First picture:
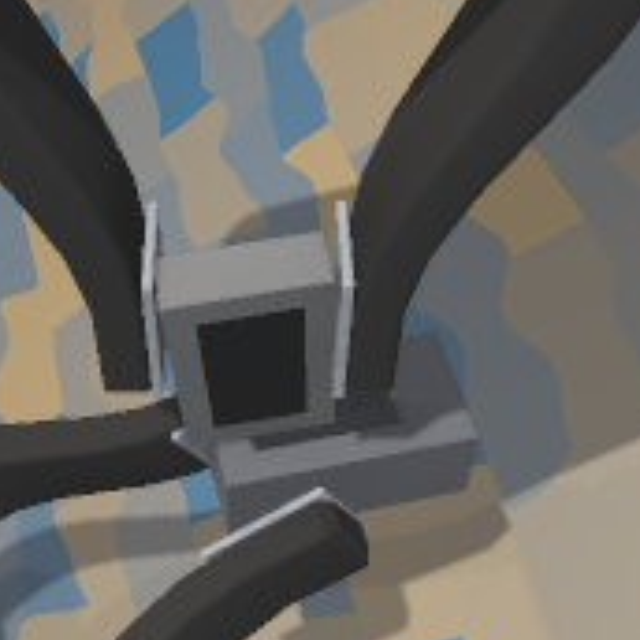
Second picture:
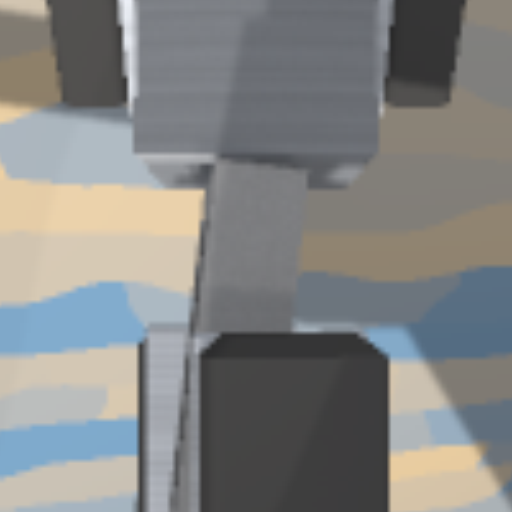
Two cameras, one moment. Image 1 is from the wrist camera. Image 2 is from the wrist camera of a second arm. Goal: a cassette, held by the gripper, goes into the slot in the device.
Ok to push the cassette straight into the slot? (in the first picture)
Not yet. Swing the cassette's back end 2.8° right and 7.4° to the far side, pivoting on its tip. Roll it 4.5° counterclockwise, as seen from its back end. Move the cassette 10.4 mm right and 2.0 mm to the far side. Then push it straight in.

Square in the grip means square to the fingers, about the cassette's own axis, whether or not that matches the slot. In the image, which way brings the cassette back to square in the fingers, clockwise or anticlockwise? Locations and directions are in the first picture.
clockwise

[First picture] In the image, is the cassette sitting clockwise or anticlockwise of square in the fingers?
anticlockwise

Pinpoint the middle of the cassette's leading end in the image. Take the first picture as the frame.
(258,412)

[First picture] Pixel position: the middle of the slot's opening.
(322,410)

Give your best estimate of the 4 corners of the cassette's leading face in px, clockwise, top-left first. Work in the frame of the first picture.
(182,401), (324,377), (335,423), (189,448)

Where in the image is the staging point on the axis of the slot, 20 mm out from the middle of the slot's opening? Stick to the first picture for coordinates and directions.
(328,330)

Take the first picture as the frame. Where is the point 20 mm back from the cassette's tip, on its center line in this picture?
(250,344)

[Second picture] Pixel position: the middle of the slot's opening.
(243,174)

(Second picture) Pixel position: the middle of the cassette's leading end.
(252,181)

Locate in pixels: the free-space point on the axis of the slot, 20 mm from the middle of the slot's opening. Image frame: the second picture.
(243,359)

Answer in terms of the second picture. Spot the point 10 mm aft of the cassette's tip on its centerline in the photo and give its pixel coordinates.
(242,278)

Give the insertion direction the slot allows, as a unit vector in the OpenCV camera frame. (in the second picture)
[0.00, -1.00, -0.01]

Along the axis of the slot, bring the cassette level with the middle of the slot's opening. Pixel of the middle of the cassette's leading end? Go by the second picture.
(252,166)

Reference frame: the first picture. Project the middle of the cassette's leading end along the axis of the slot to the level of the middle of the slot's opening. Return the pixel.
(258,417)

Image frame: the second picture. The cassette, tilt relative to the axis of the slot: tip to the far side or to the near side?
far side

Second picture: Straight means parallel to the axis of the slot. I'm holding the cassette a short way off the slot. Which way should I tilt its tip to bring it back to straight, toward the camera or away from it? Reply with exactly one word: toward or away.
toward
